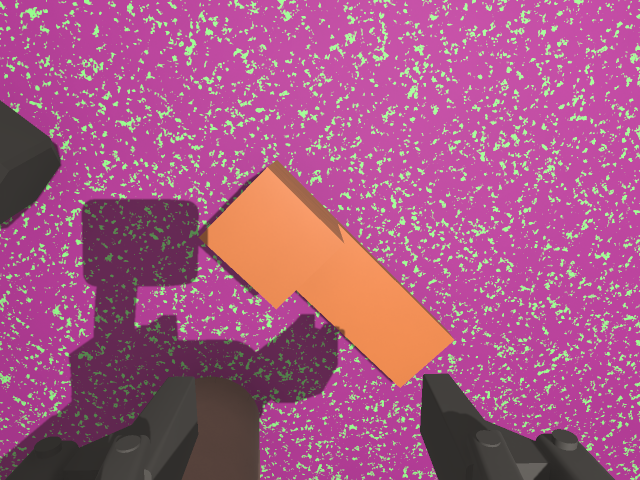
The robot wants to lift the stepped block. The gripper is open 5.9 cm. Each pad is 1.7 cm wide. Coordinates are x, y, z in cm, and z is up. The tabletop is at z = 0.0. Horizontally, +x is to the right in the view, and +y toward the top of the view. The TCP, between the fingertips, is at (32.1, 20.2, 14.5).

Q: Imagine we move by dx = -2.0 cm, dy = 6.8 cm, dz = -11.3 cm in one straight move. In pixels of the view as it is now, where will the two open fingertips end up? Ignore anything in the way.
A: (202, 138) and (329, 138)

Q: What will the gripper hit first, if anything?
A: Nothing
